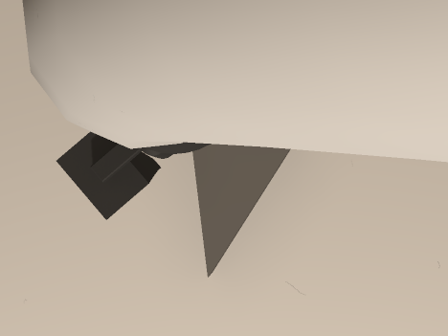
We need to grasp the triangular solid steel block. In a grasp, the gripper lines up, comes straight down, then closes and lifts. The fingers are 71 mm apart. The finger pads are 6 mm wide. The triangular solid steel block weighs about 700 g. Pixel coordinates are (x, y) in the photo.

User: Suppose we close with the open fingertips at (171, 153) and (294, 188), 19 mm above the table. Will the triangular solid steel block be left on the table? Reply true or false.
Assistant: false
